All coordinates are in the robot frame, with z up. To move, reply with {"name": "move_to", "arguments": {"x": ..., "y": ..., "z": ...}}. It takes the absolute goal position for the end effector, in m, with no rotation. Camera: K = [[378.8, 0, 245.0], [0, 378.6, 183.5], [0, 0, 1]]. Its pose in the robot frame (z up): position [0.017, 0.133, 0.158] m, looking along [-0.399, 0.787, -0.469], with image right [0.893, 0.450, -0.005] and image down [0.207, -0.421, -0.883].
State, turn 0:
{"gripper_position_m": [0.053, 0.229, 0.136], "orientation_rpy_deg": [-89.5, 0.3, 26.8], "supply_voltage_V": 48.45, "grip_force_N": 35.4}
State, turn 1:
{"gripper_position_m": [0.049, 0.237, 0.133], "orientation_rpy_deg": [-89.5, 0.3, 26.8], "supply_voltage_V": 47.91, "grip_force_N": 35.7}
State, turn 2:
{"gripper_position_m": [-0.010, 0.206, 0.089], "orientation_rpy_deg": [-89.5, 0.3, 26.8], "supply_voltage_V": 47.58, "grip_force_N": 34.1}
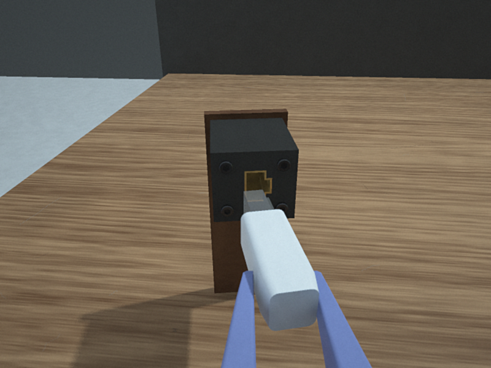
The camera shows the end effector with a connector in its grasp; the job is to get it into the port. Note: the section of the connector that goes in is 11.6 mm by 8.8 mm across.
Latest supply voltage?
47.58 V
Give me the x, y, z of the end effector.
[-0.010, 0.206, 0.089]
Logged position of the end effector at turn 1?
[0.049, 0.237, 0.133]
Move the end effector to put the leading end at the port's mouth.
{"name": "move_to", "arguments": {"x": -0.015, "y": 0.219, "z": 0.089}}
